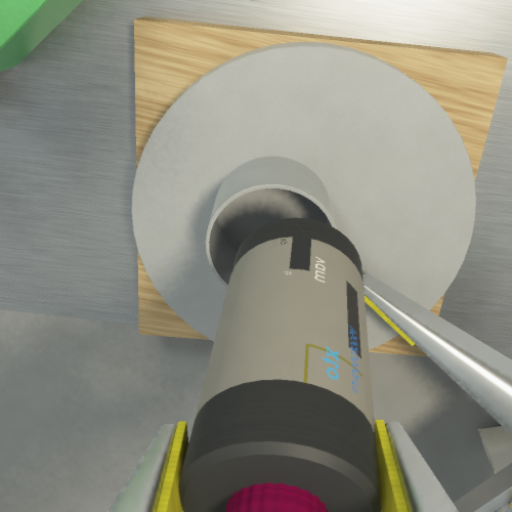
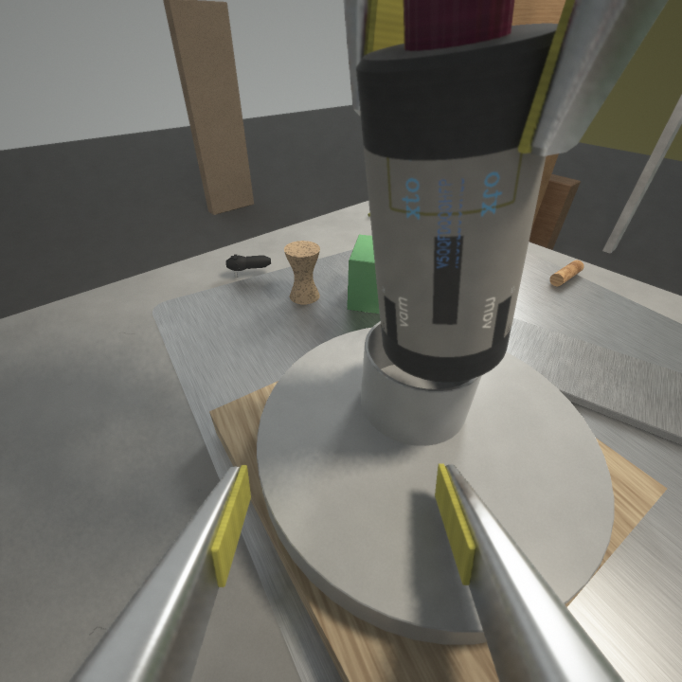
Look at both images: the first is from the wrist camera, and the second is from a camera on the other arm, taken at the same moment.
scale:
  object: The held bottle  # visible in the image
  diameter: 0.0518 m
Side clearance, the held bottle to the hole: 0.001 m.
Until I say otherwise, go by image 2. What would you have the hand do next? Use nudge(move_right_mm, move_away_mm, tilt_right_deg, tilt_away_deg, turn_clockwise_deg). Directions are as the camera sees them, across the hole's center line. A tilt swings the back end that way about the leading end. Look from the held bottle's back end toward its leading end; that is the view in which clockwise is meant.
nudge(-7.2, 8.5, 8, 4, 0)
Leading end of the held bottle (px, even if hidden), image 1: (298, 269)
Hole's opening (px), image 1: (272, 247)
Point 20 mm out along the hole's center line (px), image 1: (272, 270)
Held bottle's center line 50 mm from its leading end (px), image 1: (290, 359)
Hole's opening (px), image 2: (424, 347)
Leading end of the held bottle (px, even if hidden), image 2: (442, 340)
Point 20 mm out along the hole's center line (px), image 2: (431, 313)
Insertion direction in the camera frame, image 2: [-0.02, 0.77, 0.64]
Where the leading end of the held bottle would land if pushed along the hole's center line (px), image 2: (437, 362)
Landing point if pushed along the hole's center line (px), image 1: (296, 254)
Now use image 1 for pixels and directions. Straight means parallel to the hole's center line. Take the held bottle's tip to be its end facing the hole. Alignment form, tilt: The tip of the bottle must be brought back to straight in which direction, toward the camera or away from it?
The tip must be brought back 8° away from the camera.
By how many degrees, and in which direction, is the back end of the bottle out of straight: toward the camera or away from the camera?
8°, away from the camera
